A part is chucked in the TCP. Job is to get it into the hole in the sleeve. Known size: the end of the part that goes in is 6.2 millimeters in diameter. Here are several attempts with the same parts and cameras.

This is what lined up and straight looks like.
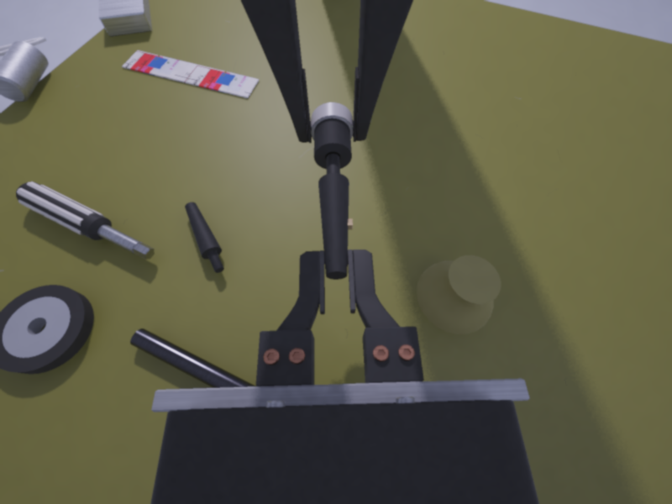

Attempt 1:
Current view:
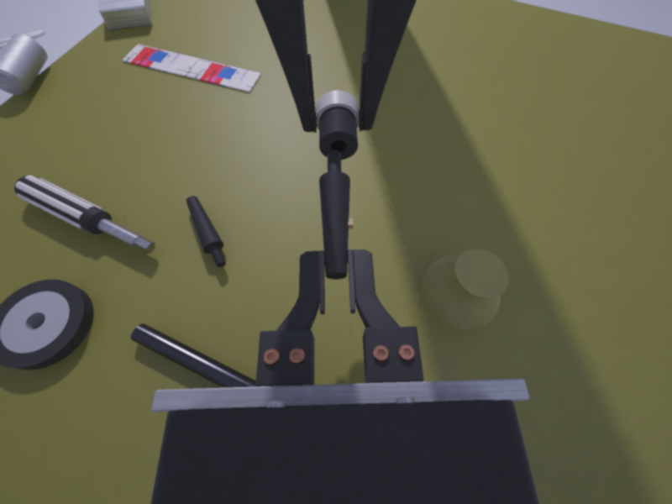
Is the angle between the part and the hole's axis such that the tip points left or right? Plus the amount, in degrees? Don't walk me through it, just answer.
Right, 0.7°

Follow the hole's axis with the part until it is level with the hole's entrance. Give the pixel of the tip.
(334, 150)

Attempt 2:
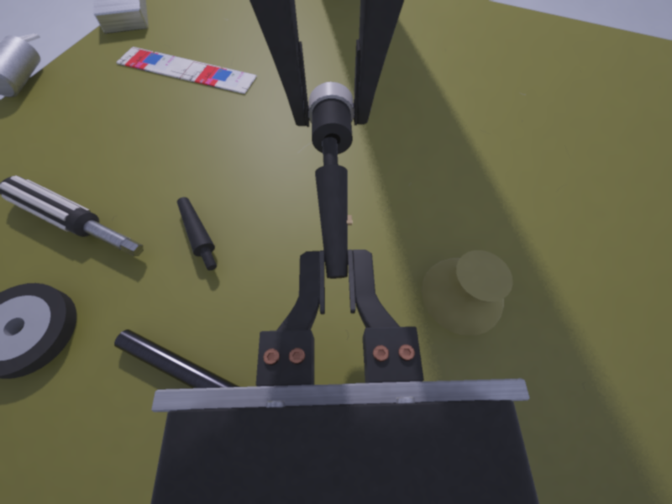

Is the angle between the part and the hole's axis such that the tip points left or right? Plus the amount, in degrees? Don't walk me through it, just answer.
Left, 1.4°

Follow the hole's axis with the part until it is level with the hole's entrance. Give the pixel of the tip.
(329, 139)

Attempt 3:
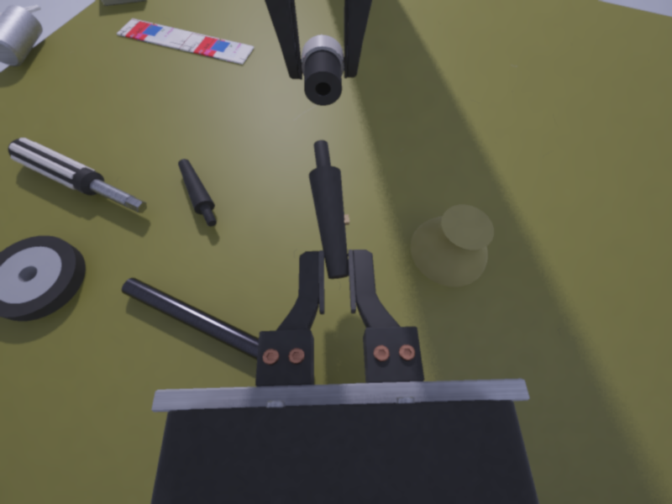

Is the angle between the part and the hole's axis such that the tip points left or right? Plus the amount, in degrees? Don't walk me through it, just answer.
Left, 6.4°

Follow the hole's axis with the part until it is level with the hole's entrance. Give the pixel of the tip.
(320, 97)
